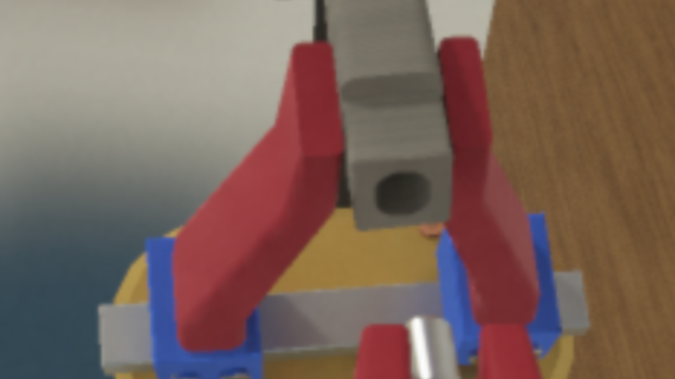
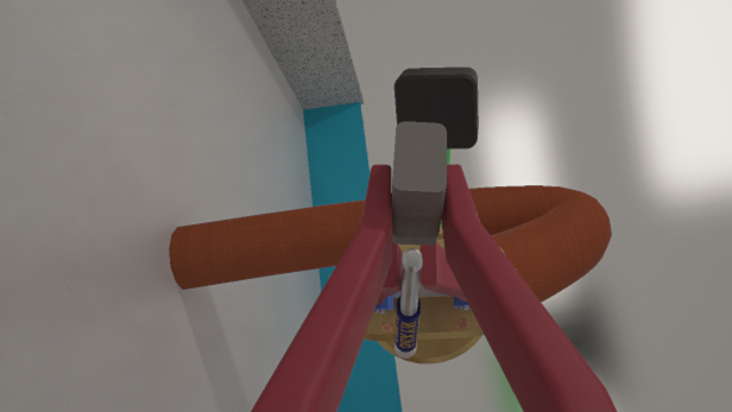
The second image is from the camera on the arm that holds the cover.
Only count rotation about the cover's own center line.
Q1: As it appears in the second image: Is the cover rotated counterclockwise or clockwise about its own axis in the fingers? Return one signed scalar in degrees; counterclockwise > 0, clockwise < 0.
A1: -4

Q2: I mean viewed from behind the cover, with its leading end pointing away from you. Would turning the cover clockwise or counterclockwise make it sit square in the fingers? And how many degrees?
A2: counterclockwise, 4°

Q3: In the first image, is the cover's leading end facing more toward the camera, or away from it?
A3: toward

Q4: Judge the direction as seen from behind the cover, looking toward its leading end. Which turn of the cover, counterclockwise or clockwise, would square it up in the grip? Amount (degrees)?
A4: counterclockwise, 4°

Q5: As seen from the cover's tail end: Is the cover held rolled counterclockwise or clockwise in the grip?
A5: clockwise
